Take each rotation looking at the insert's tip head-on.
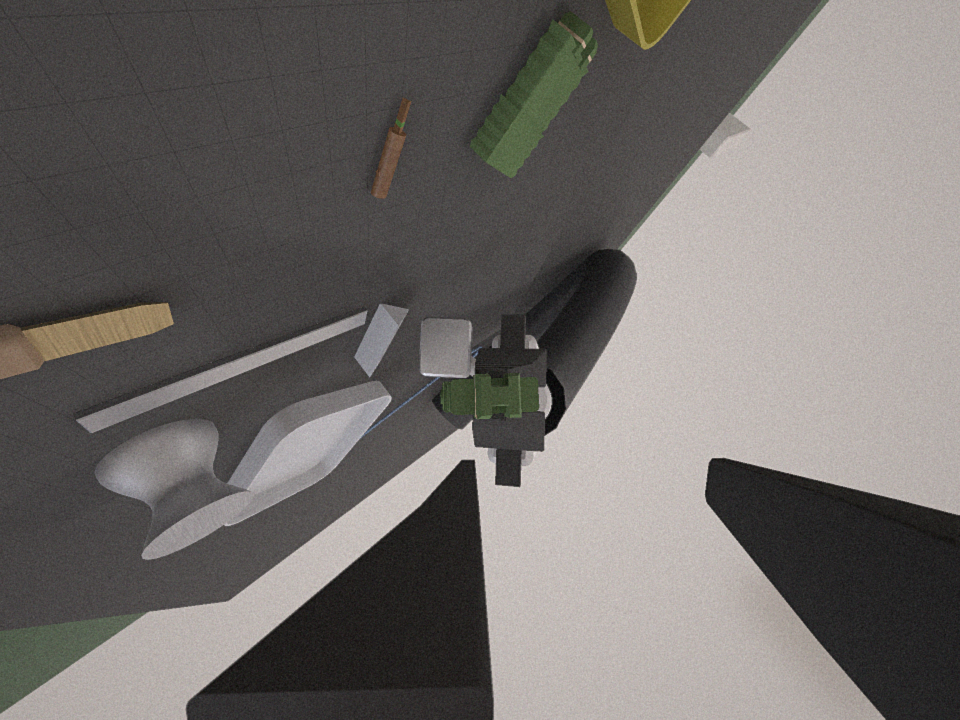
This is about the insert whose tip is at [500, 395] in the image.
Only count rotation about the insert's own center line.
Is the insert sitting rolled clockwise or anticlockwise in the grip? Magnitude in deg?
5° anticlockwise
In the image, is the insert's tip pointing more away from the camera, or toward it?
Toward
